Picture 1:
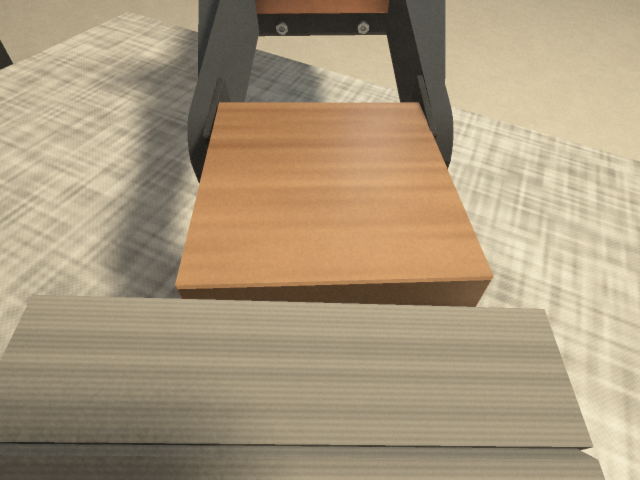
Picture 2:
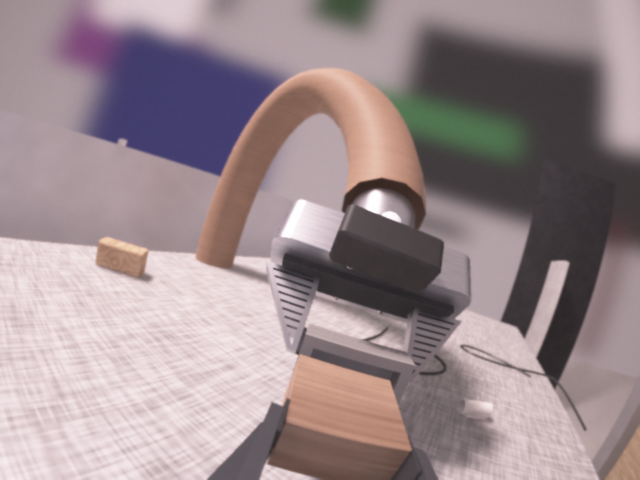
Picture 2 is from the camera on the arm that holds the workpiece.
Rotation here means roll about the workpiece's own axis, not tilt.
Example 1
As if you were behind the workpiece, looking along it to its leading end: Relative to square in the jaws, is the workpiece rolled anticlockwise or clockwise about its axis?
anticlockwise
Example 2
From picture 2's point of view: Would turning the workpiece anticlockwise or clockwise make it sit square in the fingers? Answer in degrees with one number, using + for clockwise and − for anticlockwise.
2.3
